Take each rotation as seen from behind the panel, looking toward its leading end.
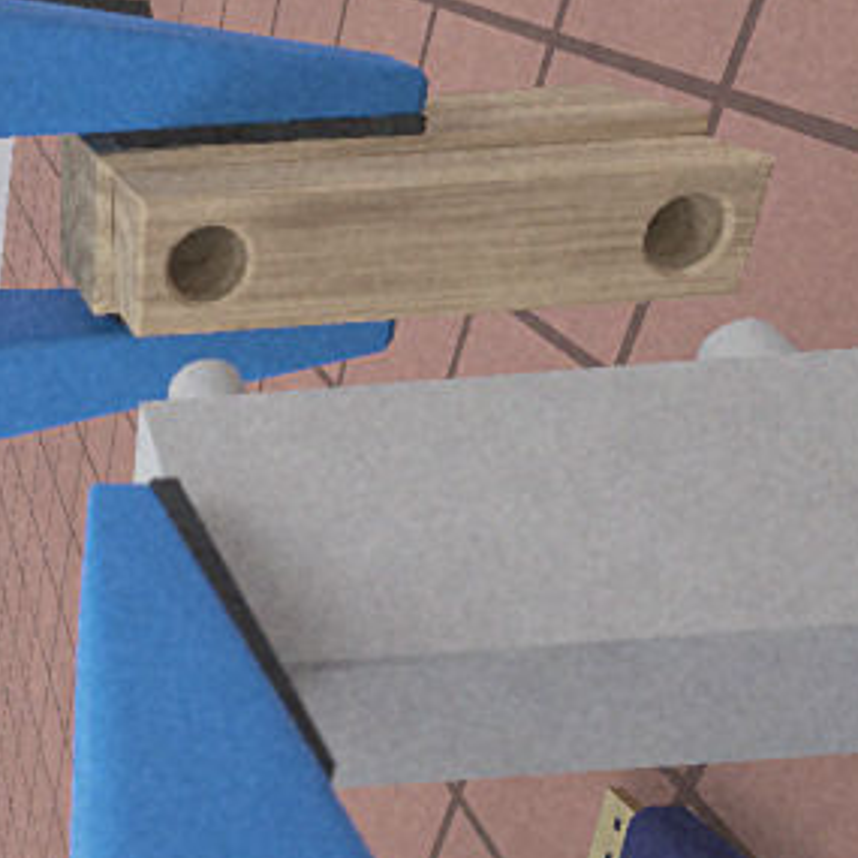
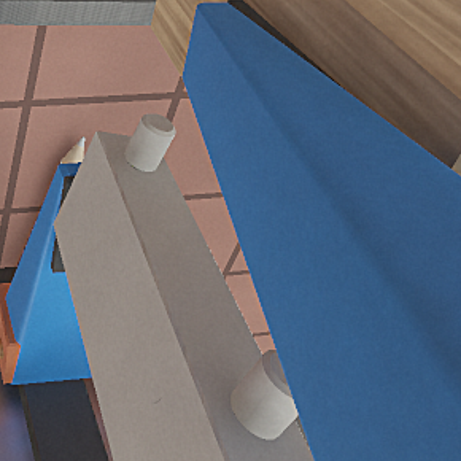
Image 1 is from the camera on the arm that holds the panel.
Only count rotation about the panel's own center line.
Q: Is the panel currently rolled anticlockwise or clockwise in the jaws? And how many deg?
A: 4.4 degrees anticlockwise
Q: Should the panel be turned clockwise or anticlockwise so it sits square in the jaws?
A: Clockwise
